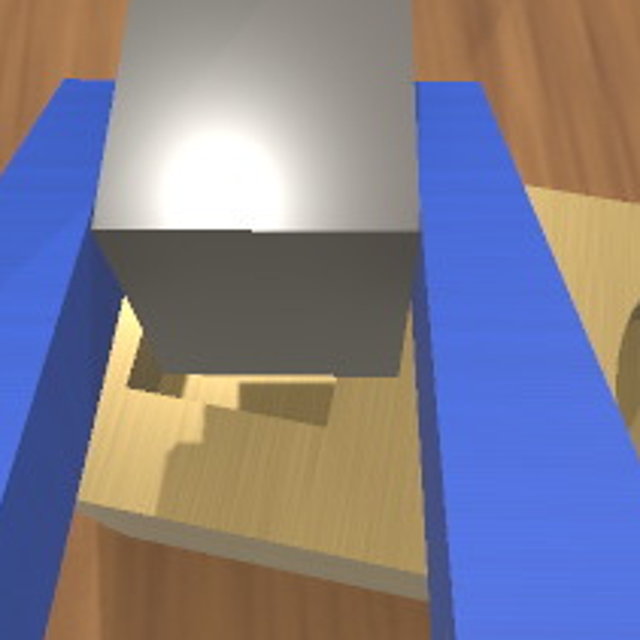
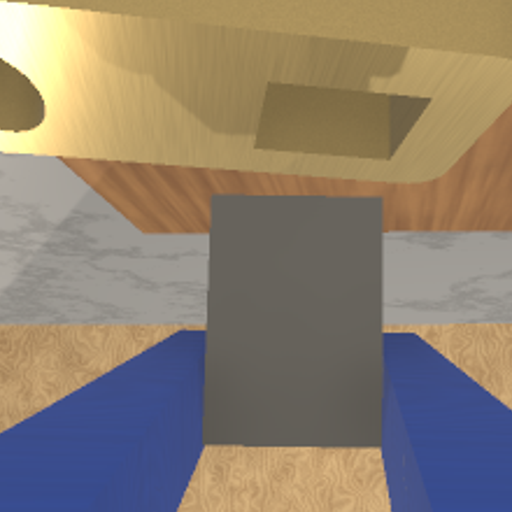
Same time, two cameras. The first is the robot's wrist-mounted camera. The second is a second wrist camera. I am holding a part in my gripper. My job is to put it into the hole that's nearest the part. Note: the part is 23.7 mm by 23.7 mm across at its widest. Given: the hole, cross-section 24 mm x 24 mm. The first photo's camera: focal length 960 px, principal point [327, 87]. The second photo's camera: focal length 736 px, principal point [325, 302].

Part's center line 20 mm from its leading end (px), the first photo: [274, 178]
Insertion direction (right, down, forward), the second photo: [0.01, -0.98, 0.19]
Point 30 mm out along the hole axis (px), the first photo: [222, 210]
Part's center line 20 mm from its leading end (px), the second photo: [297, 347]
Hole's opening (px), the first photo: [249, 308]
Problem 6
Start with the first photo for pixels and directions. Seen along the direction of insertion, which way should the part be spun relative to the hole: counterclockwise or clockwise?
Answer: It should be spun clockwise.
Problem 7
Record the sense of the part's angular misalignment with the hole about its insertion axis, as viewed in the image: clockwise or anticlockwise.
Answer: anticlockwise
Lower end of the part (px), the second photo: [300, 217]
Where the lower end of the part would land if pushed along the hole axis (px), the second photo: [302, 124]
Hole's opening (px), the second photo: [335, 125]
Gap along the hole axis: 15 mm
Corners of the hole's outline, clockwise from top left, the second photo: [267, 81], [432, 98], [389, 160], [253, 148]
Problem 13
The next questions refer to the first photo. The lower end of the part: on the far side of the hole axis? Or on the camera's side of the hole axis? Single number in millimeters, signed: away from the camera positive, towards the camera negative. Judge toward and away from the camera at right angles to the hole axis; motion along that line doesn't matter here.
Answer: -2
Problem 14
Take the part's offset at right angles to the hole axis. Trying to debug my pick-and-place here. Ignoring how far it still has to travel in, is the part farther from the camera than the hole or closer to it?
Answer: Closer
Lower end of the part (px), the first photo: [286, 267]
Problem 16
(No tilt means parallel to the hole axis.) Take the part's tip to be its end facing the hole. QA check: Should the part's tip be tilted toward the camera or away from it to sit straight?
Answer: The tip should be tilted 3° away from the camera.
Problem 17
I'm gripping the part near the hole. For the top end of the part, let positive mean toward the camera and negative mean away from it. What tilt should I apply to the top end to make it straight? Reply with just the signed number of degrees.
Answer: 3
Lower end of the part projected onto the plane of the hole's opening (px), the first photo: [292, 310]
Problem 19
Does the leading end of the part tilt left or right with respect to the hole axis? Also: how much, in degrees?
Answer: 1 deg left
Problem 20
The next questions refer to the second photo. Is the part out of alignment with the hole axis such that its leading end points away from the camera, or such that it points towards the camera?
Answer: Towards
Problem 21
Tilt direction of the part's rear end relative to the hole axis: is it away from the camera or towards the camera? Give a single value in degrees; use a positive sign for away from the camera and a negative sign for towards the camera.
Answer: 3
